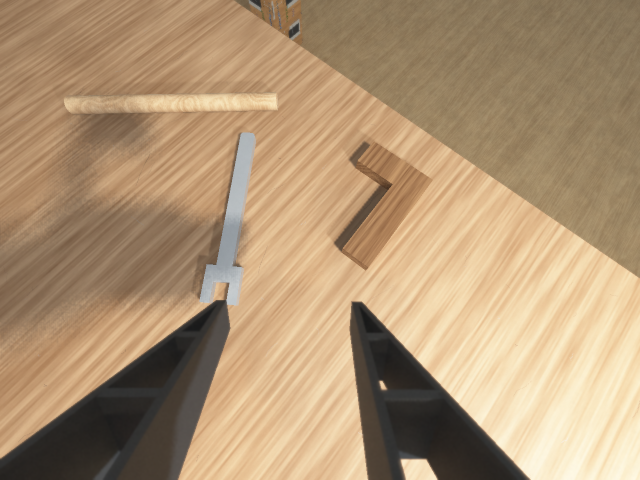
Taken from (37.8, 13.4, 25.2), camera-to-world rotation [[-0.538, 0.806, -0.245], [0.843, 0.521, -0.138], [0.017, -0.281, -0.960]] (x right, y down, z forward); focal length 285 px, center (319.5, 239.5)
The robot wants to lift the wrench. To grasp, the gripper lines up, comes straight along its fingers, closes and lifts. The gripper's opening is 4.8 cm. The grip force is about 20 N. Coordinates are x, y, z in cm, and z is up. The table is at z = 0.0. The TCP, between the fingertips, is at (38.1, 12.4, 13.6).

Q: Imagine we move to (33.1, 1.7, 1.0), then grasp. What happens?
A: It's held firmly, and lifts cleanly.

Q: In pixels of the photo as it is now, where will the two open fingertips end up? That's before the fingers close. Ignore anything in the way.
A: (209, 206) and (261, 206)

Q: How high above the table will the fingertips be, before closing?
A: 1.0 cm
